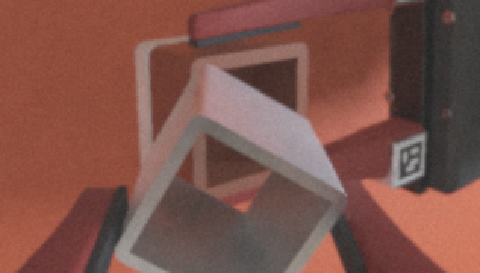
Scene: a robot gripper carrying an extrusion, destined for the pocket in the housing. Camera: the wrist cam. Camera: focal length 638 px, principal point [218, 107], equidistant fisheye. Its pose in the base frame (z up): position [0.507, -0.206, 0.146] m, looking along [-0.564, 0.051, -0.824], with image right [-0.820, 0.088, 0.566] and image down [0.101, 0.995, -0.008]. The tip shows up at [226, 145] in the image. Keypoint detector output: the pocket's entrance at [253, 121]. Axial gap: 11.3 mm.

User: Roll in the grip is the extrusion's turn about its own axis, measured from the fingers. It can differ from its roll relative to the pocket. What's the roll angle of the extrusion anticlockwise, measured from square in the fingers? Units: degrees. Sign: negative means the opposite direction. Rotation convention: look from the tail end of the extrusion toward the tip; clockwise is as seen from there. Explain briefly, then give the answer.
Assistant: Across its tip, its midline runs from [170, 114] to [280, 175]
Square in the fingers, that would run from [162, 147] to [289, 144]
So it's rolled about 31° clockwise
Final answer: -31

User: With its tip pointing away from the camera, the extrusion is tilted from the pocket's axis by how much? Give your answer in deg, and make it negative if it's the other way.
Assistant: 32

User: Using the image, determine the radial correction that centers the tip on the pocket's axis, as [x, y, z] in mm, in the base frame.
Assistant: [-17.0, -1.2, 0.3]

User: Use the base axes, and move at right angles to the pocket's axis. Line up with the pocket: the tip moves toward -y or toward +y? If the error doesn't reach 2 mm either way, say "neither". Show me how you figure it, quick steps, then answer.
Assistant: Move toward the bottom of the picture ≈ -8.3 mm, along [0.42, 0.88, -0.21]
Move further from the camera ≈ 14.9 mm, along [-0.91, 0.41, -0.10]
y: -8.3 × 0.88 + 14.9 × 0.41 = -1.2 mm
Final answer: neither

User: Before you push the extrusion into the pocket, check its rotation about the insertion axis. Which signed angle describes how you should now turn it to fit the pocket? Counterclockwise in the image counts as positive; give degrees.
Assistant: +31°

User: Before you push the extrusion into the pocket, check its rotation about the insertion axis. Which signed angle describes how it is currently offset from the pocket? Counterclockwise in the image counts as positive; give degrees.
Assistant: -31°

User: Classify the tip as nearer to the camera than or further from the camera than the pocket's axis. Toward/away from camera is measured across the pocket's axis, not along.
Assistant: Nearer

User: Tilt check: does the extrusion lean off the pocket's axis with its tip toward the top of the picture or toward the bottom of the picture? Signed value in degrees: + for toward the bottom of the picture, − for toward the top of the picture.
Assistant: -15

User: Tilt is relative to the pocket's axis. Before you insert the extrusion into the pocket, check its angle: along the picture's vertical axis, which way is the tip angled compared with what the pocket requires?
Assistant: Up

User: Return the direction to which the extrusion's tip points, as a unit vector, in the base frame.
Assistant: [-0.57, -0.20, -0.80]

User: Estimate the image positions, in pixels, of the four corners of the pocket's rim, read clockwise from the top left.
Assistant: [204, 72], [297, 56], [295, 162], [206, 188]

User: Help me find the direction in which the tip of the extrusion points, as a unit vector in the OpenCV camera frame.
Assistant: [0.00, -0.25, 0.97]

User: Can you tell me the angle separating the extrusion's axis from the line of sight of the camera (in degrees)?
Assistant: 18 degrees

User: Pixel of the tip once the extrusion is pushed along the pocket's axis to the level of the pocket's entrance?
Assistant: [199, 133]
